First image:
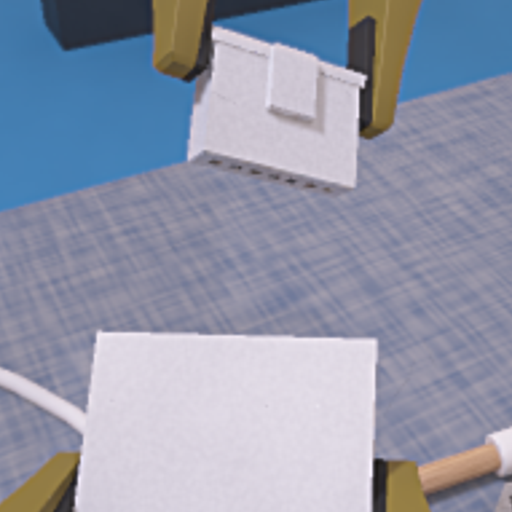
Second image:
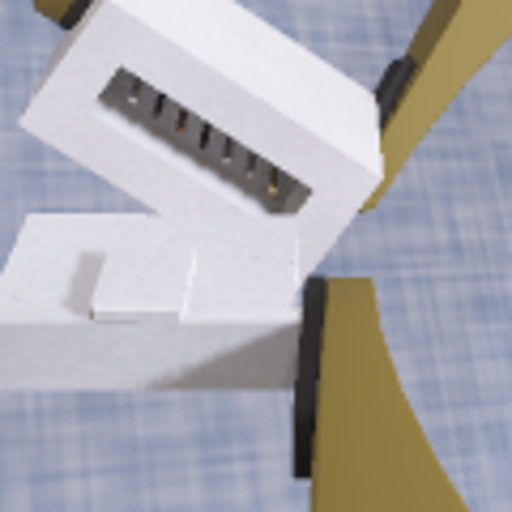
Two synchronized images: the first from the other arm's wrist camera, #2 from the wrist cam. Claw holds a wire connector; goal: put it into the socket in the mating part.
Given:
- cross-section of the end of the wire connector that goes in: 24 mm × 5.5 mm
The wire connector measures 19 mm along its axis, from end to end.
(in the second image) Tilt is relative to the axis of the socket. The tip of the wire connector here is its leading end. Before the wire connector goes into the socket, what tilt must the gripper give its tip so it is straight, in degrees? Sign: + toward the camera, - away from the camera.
-2°
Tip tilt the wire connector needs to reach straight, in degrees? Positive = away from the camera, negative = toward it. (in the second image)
+2°
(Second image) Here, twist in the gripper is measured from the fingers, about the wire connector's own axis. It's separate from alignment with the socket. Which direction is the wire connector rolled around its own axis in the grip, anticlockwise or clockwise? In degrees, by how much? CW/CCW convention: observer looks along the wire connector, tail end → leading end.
clockwise, 1°
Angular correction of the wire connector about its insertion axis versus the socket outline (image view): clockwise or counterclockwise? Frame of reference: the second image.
clockwise
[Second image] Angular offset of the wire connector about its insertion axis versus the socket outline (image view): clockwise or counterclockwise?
counterclockwise
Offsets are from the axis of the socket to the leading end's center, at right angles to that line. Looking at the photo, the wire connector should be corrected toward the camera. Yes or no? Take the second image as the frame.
No
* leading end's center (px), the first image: x=273, y=176
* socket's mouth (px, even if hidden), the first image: x=246, y=345
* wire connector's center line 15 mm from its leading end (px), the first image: x=281, y=81
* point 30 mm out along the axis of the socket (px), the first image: x=262, y=136
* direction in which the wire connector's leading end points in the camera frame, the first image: [-0.02, 0.93, -0.36]
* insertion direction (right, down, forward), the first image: [-0.02, 0.94, -0.33]
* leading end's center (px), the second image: x=165, y=241
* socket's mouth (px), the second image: x=202, y=151
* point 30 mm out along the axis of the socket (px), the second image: x=174, y=291
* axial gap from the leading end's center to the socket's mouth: 23.7 mm
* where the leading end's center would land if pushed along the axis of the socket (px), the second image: x=188, y=137
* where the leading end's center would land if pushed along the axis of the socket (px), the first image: x=261, y=345
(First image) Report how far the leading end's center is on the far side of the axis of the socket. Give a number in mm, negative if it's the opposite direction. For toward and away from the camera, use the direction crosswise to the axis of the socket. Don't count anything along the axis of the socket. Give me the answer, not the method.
-0.8
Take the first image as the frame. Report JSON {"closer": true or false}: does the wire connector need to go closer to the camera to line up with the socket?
{"closer": false}
